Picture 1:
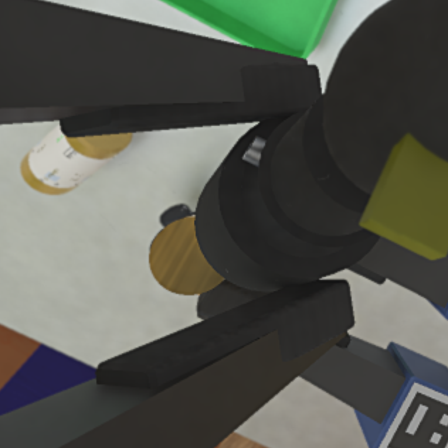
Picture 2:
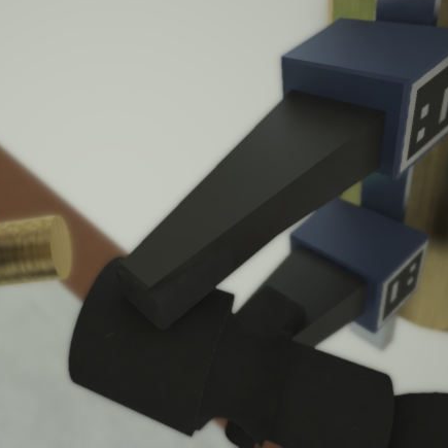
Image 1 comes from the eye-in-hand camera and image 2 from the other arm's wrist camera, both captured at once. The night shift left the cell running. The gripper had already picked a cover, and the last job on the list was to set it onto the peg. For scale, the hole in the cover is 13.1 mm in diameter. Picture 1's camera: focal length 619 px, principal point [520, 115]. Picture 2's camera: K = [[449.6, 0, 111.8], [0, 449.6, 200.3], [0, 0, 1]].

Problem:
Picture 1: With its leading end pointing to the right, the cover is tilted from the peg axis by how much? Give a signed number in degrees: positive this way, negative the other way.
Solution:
-20

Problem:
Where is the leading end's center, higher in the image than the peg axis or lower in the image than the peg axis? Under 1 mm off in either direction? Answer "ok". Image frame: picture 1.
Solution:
Higher

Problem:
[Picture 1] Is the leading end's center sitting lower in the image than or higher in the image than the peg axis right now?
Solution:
Higher

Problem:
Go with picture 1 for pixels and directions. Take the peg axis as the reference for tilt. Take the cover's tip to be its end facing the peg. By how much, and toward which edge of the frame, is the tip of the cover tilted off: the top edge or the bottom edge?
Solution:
14° toward the bottom edge

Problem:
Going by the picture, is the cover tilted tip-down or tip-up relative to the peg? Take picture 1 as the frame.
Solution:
tip-down

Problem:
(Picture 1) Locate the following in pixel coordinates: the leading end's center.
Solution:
[274, 218]

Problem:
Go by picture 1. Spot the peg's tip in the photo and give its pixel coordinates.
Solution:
[192, 255]

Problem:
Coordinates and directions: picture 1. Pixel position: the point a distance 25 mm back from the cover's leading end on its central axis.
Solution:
[323, 182]

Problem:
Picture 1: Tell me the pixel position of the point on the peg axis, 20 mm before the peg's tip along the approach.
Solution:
[151, 277]

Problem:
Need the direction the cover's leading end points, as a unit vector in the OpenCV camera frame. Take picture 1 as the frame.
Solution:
[-0.55, 0.31, 0.77]

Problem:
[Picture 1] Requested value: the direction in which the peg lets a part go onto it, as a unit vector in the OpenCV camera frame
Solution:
[-0.25, 0.08, 0.97]

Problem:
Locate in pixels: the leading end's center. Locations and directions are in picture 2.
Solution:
[100, 318]

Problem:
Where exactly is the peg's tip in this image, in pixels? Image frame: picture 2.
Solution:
[61, 246]

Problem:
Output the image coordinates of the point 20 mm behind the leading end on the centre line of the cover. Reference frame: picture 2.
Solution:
[215, 363]

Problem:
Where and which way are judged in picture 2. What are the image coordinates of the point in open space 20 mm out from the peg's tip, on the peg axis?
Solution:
[164, 234]

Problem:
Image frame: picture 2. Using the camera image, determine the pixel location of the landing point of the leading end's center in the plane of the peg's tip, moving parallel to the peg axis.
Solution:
[56, 322]

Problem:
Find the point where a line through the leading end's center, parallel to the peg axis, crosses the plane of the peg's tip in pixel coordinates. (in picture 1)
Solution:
[280, 214]
